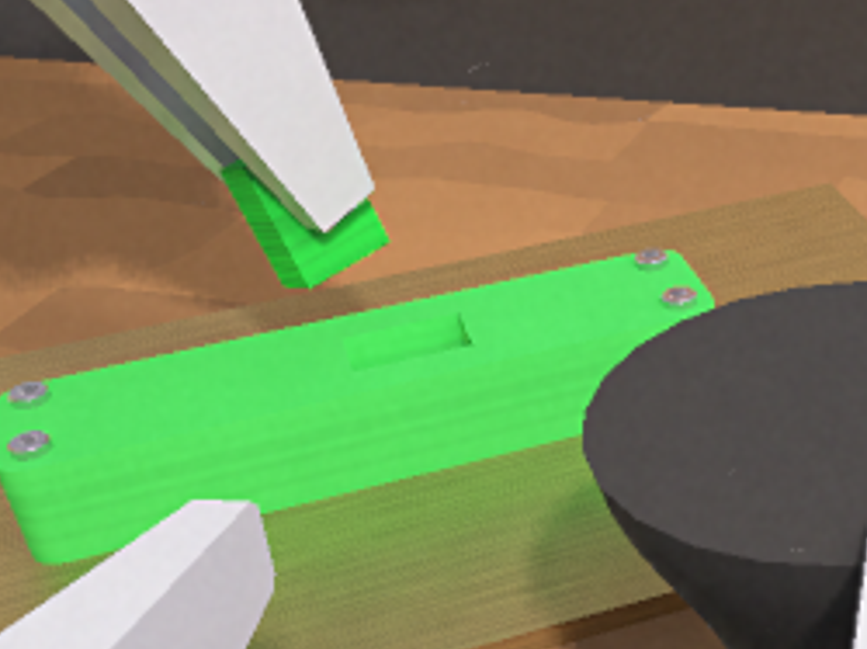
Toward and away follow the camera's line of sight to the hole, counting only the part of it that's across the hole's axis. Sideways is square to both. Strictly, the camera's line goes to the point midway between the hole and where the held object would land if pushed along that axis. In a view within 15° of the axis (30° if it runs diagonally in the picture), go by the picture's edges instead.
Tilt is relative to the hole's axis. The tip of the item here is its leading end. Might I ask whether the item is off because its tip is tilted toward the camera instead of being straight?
Yes
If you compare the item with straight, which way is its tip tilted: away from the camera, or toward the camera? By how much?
Toward the camera, 11 degrees
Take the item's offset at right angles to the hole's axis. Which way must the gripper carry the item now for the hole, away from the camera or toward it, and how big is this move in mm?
Toward the camera, 10.3 mm.
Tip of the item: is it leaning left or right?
Right.
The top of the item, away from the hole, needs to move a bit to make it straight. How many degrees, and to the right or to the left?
14° to the right
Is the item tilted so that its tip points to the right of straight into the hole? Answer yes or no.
yes
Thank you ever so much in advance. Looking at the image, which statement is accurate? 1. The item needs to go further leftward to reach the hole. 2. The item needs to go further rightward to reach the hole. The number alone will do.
2
